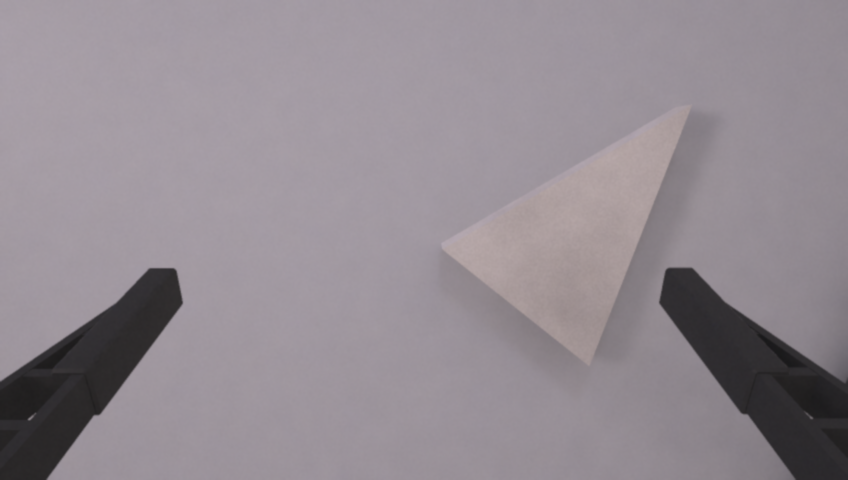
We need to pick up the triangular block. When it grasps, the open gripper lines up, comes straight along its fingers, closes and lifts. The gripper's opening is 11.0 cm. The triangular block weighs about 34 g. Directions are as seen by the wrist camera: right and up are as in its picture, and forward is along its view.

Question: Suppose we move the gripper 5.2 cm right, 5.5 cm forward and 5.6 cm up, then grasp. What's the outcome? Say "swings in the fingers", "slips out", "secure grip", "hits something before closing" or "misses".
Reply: misses

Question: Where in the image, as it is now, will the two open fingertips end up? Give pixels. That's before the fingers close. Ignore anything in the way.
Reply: [413, 100] and [751, 100]
